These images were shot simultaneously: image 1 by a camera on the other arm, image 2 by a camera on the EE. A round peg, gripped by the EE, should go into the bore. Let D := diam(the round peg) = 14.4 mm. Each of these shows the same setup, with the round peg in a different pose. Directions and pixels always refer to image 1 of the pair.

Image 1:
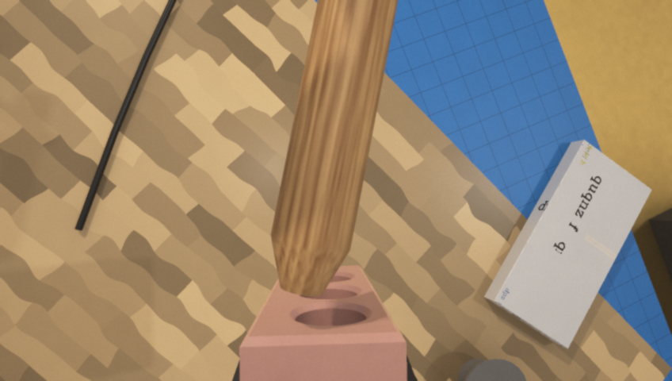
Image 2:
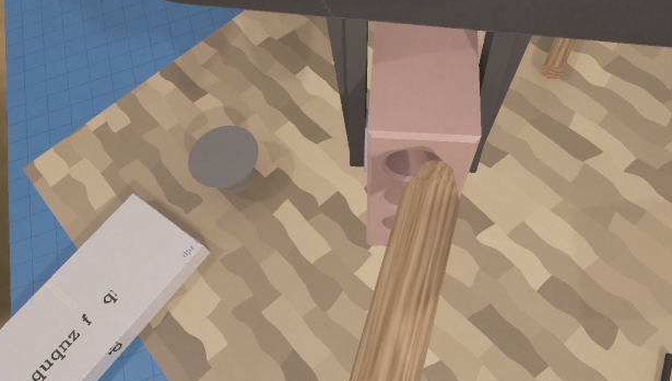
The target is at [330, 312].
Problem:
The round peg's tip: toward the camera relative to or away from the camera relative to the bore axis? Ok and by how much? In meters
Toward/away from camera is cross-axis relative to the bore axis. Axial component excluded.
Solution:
0.012 m toward

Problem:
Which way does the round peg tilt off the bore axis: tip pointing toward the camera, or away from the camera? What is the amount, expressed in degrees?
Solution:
0 degrees
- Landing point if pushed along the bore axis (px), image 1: [301, 332]
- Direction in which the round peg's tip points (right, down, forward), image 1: [-0.19, 0.98, -0.04]

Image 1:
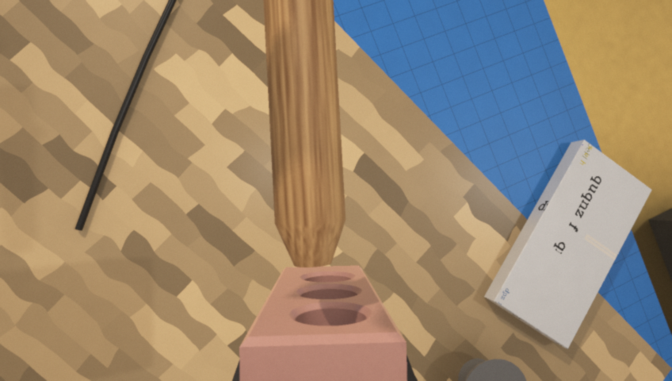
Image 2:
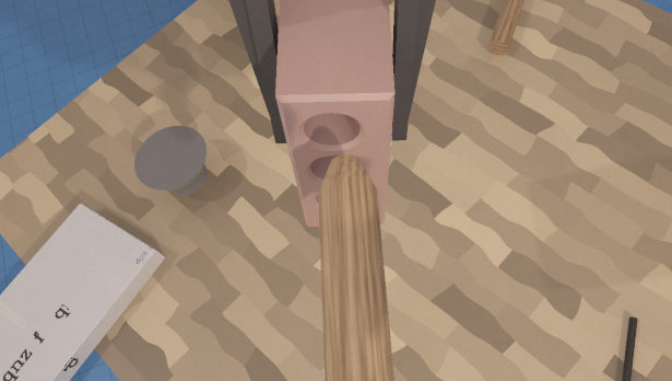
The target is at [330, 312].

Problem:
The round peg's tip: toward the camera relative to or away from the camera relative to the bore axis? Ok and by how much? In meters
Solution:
0.002 m toward

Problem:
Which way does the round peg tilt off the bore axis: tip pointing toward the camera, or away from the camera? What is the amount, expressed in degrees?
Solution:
0 degrees
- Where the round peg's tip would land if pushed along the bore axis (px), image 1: [313, 316]
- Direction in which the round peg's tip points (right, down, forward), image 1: [0.06, 1.00, -0.03]

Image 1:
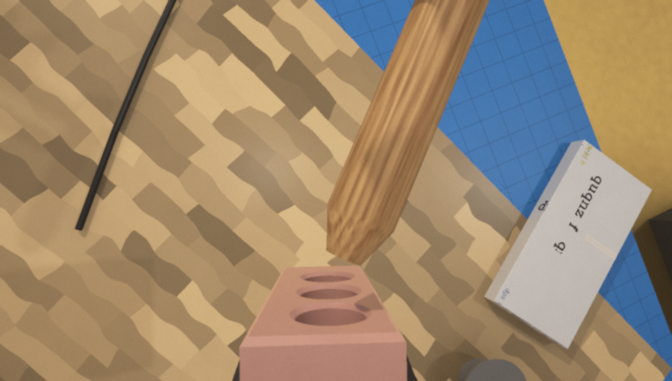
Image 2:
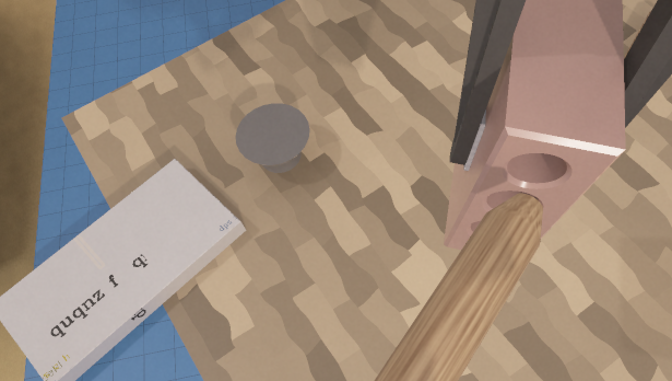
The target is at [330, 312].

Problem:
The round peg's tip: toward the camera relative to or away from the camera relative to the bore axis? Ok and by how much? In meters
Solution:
0.004 m toward

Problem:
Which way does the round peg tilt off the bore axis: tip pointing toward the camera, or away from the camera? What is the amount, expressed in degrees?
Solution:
3 degrees toward
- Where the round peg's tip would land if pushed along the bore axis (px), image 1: [344, 317]
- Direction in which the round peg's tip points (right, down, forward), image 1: [-0.39, 0.92, -0.07]

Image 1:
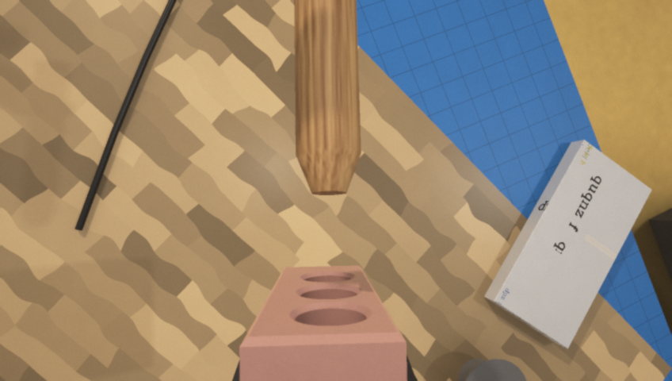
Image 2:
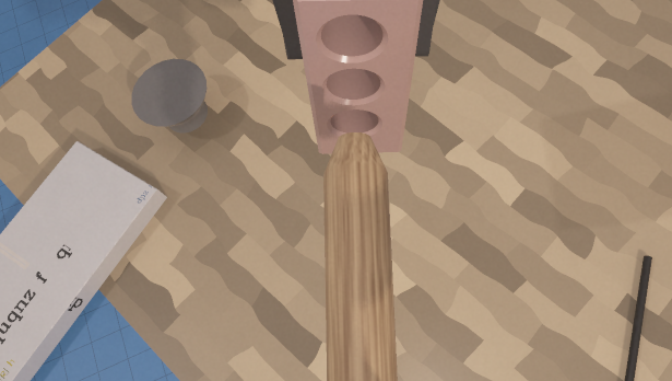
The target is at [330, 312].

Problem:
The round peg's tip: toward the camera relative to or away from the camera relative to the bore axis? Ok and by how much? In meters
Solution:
0.003 m away

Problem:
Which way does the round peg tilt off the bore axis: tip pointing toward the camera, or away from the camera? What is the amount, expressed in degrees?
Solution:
6 degrees toward
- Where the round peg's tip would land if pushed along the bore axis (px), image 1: [331, 308]
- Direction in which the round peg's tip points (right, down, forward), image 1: [0.02, 0.99, -0.13]
